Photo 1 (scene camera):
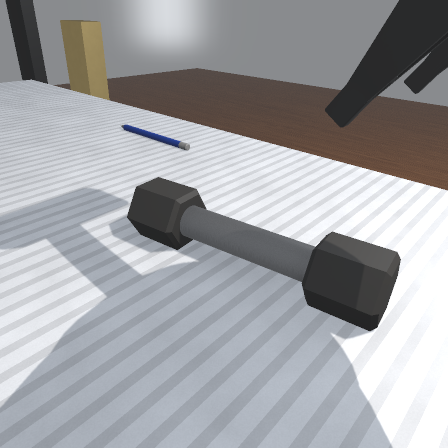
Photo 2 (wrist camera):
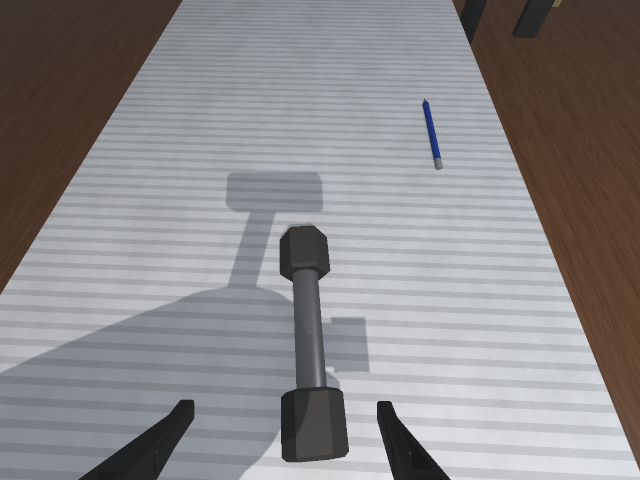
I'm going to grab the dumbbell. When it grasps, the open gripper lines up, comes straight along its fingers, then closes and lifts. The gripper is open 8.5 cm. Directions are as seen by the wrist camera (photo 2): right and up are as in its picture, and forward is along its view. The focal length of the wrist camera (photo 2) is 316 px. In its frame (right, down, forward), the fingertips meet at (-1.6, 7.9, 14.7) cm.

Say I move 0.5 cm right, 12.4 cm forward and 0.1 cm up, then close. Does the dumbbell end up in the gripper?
Yes

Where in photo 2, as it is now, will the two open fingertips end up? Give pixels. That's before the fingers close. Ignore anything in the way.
(257, 330) and (356, 331)
